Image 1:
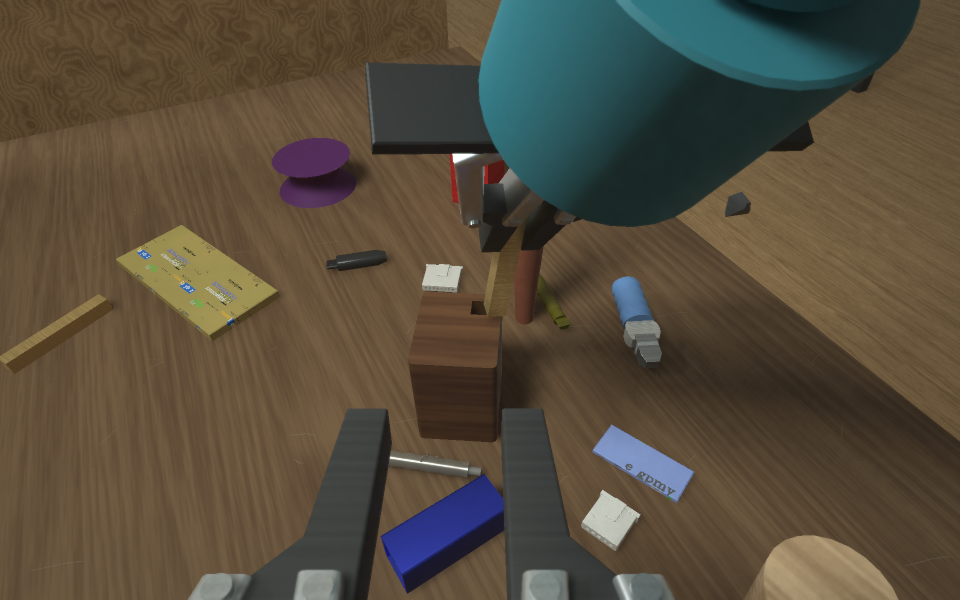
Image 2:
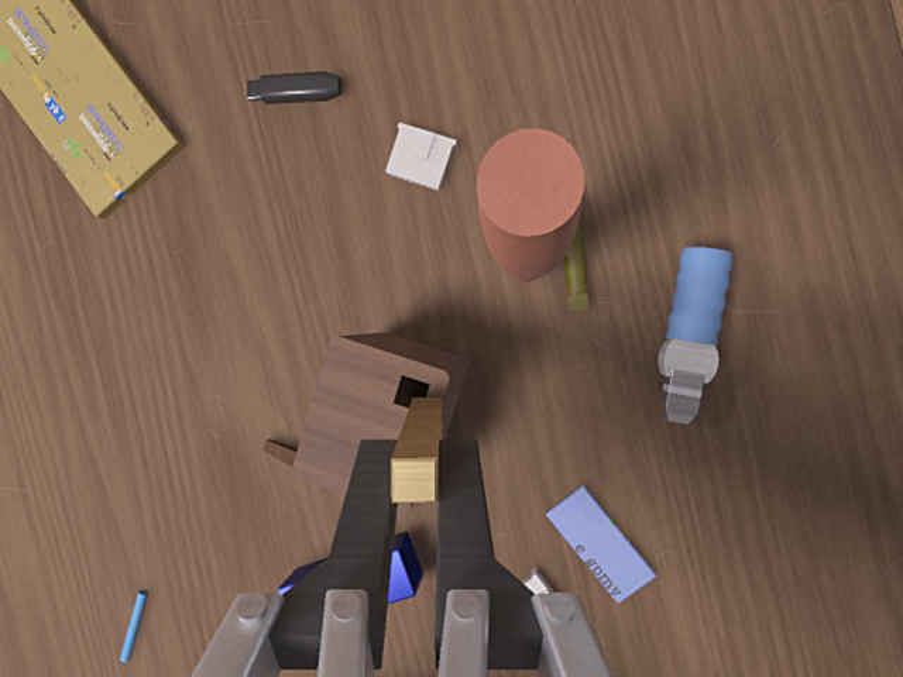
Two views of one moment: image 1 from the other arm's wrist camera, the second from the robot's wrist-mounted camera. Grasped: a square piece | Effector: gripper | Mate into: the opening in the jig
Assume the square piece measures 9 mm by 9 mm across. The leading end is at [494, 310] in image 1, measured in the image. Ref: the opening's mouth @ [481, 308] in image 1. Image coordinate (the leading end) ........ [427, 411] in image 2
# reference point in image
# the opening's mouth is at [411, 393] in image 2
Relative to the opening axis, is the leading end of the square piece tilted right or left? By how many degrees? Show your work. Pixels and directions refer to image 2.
Leading end at [427, 411]
50 mm back along its center line: [418, 461]
If it were straight, that would be at [387, 448]
The difference has a component of 29.9 px right
At about 4.5 px/mm, that's 29.9 / 4.5 = 6.6 mm
Its back end leans asin(6.6 / 50) = 8° that way, so its leading end points left
Answer: 8° left
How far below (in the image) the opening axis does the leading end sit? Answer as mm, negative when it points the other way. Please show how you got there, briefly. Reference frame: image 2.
Leading end at [427, 411], opening at [411, 393]
Gap along the axis ≈ 1.9 mm
Pushed straight in, it lands at [429, 410]
Its miss has a component of 16.5 px down in the image
Scale that way ≈ 3.21 px/mm
Offset = 16.5 / 3.21 = 5.1 mm
Answer: +5.1
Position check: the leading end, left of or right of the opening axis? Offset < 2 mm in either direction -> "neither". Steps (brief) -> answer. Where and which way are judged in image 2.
Leading end at [427, 411], opening at [411, 393]
Gap along the axis ≈ 1.9 mm
Pushed straight in, it lands at [429, 410]
Its miss has a component of 17.6 px right
Scale that way ≈ 3.17 px/mm
Offset = 17.6 / 3.17 = 5.6 mm
Answer: right
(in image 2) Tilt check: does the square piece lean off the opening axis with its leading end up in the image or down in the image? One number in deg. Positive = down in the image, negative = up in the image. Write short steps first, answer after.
Leading end at [427, 411]
50 mm back along its center line: [418, 461]
If it were straight, that would be at [387, 448]
The difference has a component of 12.1 px down in the image
At about 4.56 px/mm, that's 12.1 / 4.56 = 2.7 mm
Its back end leans asin(2.7 / 50) = 3° that way, so its leading end points up in the image
Answer: -3
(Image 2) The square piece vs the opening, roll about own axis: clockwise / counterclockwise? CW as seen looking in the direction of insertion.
counterclockwise
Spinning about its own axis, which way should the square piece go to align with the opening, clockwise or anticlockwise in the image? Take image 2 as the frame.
It should go clockwise.
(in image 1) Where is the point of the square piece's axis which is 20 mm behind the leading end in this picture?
[500, 280]
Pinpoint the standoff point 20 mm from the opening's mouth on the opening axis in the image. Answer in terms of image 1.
[480, 277]
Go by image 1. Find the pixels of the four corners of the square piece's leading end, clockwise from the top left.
[484, 305], [500, 304], [504, 315], [488, 317]
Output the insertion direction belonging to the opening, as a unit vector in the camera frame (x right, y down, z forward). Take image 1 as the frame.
[0.02, 0.72, 0.69]
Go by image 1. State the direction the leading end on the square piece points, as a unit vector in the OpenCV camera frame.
[-0.12, 0.70, 0.70]
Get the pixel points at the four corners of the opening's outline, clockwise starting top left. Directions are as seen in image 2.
[401, 374], [430, 383], [421, 412], [392, 403]
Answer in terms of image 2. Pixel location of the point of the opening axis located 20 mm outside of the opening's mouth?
[396, 403]
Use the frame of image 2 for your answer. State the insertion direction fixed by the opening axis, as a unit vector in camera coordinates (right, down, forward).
[0.13, -0.03, 0.99]
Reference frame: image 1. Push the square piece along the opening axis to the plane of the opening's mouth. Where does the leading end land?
[494, 313]
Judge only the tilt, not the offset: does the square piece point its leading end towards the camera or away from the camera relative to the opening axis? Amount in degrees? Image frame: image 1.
1° away
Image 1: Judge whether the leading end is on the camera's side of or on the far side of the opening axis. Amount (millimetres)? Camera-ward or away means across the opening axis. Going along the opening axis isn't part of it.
3.9 mm to the camera's side
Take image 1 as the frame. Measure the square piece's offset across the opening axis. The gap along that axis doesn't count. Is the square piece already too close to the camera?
Yes
